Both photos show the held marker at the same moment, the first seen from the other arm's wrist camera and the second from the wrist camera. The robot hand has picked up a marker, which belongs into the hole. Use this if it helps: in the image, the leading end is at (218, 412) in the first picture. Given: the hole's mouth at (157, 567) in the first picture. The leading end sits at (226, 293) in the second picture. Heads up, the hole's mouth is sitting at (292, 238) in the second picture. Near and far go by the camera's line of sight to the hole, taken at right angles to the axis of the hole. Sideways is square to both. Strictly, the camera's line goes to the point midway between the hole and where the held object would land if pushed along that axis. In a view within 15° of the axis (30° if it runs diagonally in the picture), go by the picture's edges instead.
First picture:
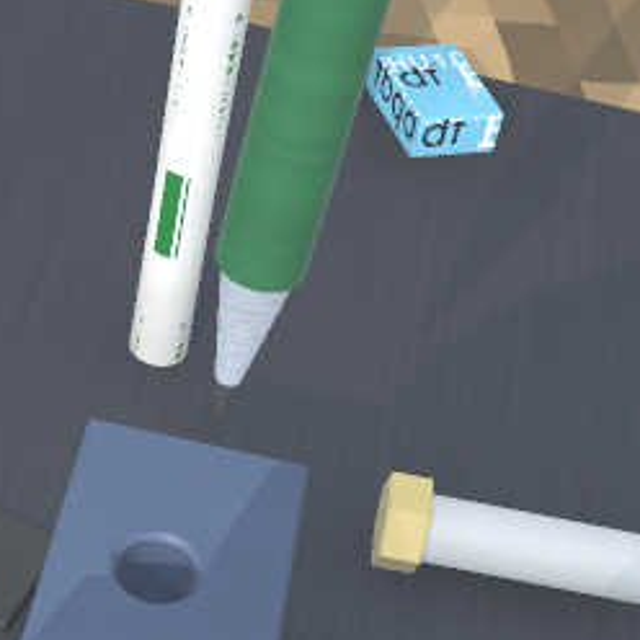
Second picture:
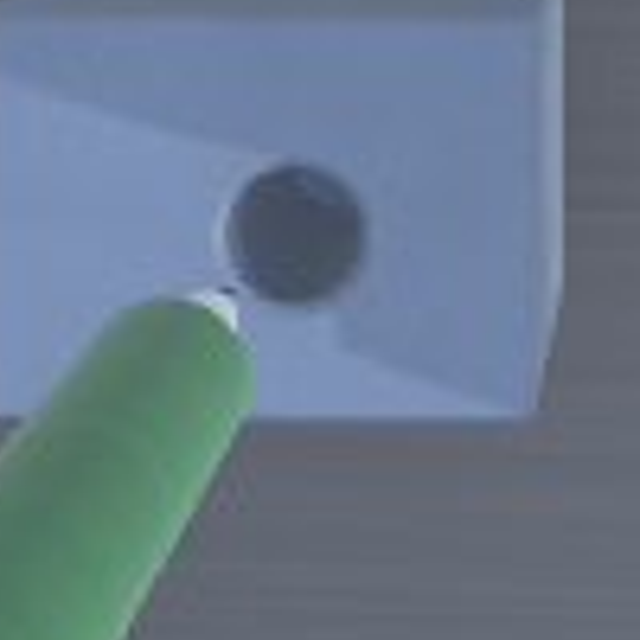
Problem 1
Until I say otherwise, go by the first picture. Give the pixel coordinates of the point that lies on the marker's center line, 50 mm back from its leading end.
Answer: (293, 144)

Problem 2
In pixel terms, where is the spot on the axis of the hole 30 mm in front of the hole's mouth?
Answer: (181, 436)

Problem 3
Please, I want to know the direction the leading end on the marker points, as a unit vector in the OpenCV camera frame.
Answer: [-0.18, 0.68, 0.71]

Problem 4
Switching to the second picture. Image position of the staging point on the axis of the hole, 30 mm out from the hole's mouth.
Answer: (239, 326)

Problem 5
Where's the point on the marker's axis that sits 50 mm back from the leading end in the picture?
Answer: (114, 457)

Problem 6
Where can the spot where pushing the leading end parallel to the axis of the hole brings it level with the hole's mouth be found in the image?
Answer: (291, 190)

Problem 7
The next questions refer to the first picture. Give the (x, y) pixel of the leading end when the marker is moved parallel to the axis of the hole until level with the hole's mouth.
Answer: (185, 573)

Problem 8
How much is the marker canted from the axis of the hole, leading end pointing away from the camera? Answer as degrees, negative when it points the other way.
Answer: 1

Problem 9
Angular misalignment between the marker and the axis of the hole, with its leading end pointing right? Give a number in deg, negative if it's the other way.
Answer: -3
